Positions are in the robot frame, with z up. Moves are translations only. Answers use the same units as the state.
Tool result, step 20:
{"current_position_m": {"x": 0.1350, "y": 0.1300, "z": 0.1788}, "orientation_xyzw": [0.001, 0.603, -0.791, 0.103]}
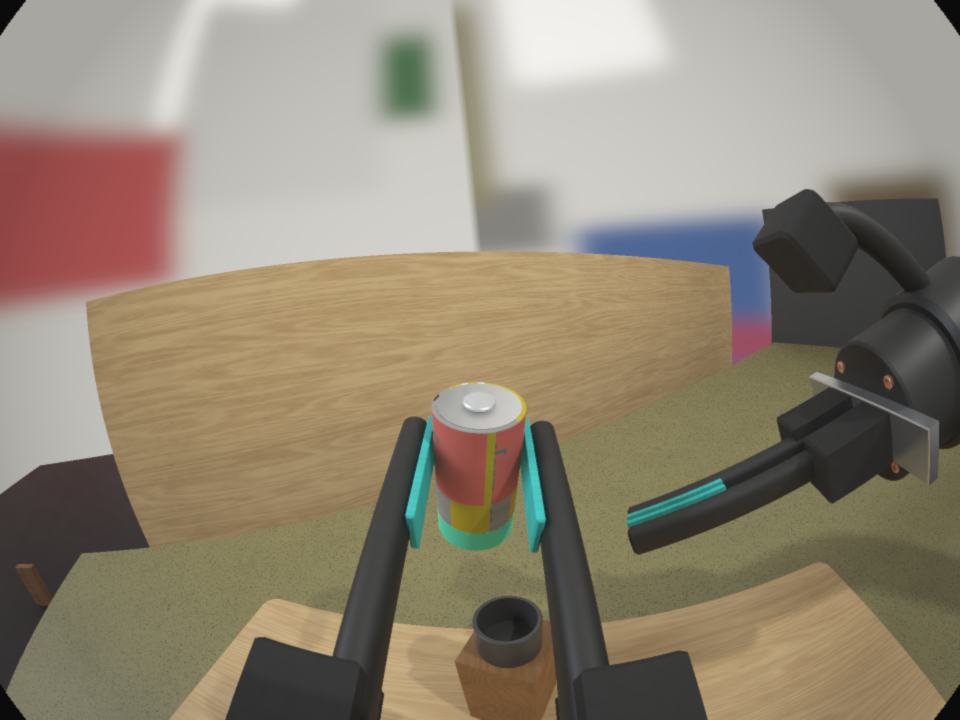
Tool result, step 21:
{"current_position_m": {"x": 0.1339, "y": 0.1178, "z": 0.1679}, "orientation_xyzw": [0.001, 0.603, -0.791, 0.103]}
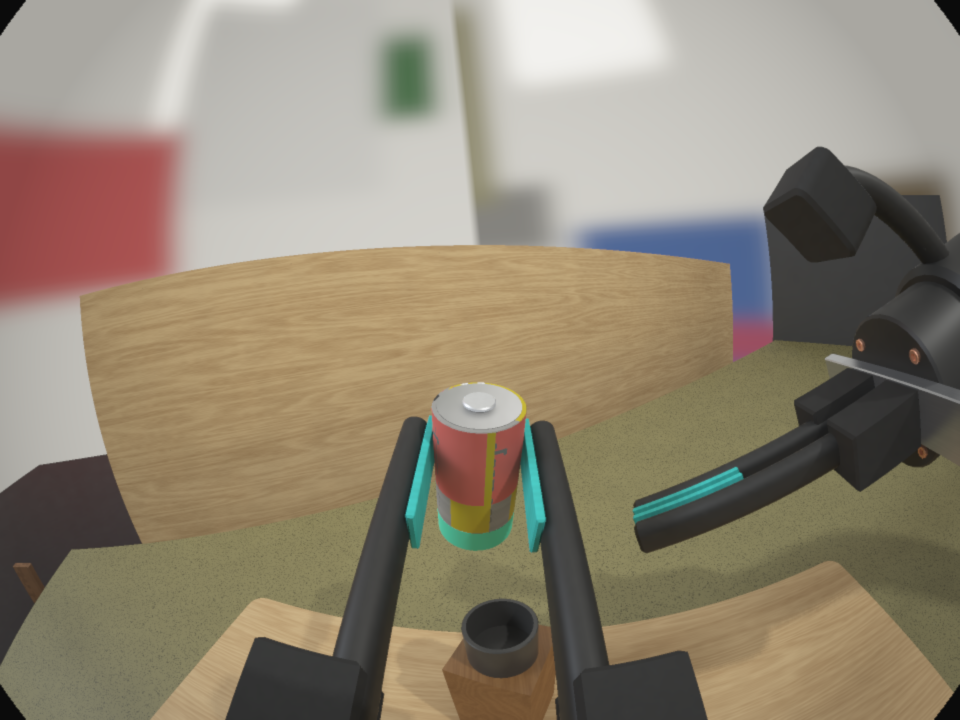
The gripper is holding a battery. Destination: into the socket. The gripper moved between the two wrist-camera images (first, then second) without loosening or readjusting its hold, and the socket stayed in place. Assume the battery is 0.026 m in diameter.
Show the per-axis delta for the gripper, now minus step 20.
{"x": -0.0011, "y": -0.0122, "z": -0.0109}
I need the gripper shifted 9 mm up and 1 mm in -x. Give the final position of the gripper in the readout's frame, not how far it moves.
{"x": 0.1329, "y": 0.1178, "z": 0.1769}
